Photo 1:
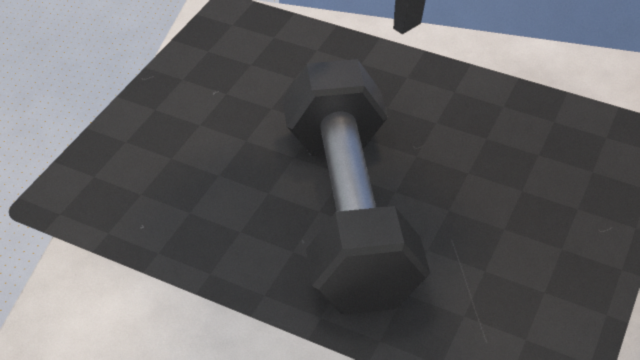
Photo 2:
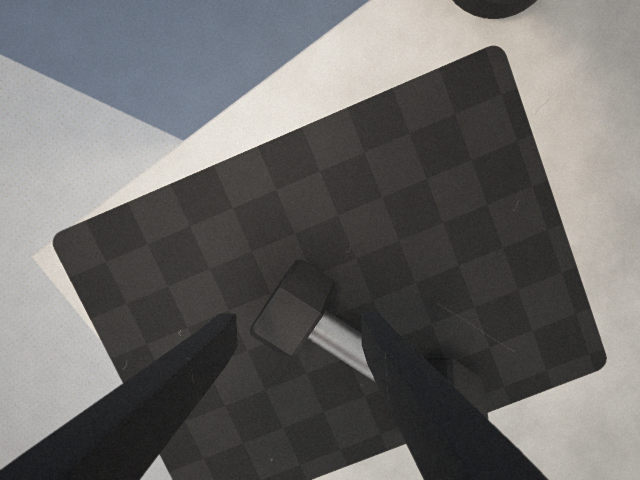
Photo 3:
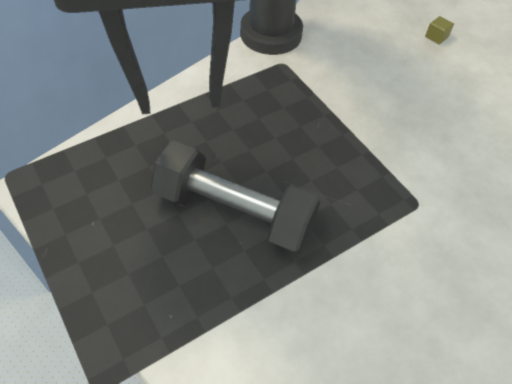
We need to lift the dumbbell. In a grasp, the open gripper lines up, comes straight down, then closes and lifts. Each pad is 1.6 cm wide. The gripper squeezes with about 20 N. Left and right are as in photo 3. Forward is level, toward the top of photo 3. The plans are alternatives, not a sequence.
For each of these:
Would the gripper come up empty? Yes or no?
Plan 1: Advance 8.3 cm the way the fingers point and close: Yes
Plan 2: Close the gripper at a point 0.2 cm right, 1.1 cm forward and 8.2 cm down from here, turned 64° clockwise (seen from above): Yes
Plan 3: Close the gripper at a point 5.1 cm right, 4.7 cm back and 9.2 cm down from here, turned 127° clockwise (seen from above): No
